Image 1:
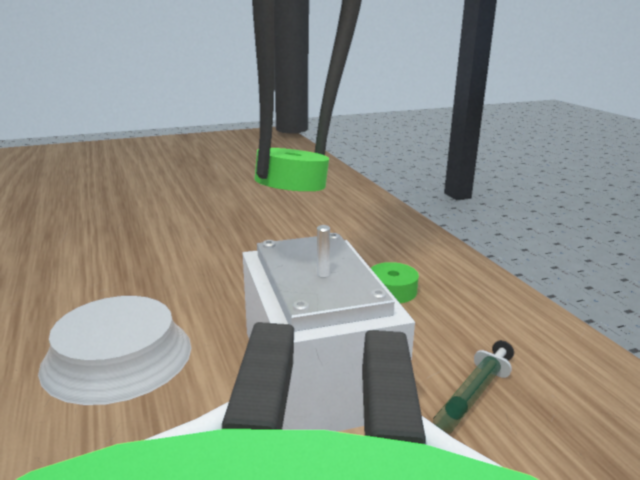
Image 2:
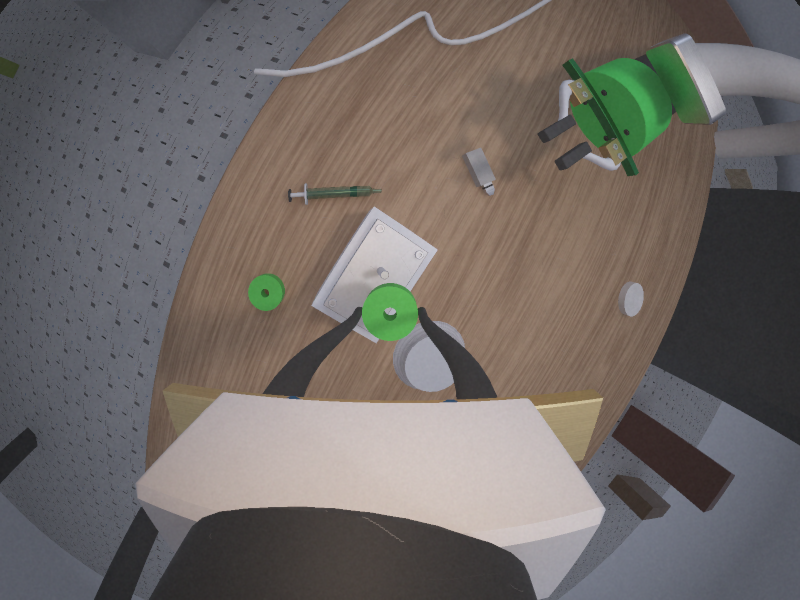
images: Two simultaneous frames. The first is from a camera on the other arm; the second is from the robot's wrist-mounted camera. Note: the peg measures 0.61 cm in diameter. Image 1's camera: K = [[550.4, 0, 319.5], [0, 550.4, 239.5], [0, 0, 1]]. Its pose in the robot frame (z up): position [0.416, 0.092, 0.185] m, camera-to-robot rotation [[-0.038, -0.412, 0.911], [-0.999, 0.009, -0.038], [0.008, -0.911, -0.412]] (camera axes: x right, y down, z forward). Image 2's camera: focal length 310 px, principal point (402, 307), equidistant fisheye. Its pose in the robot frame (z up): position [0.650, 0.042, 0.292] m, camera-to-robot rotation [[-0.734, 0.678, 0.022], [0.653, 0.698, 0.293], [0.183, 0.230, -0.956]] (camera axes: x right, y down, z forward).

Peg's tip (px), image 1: (323, 227)
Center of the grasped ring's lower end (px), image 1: (290, 183)
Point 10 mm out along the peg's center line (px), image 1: (323, 206)
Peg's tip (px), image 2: (384, 275)
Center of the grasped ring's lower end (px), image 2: (390, 308)
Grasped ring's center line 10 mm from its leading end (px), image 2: (390, 312)
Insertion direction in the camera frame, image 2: [-0.18, -0.23, 0.96]
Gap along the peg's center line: 17.2 mm
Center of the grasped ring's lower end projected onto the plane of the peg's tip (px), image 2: (387, 302)
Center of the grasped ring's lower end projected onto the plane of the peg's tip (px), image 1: (290, 217)
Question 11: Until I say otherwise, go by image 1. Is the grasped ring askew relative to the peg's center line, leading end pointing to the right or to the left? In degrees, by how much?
7° left
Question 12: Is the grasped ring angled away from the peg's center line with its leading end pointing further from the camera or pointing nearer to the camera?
Nearer
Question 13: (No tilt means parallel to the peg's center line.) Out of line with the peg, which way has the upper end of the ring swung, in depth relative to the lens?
Away from the lens
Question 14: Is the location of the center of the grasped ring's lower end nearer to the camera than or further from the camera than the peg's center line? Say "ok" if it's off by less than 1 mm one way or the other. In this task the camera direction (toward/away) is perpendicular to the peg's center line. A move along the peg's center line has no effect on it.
Further
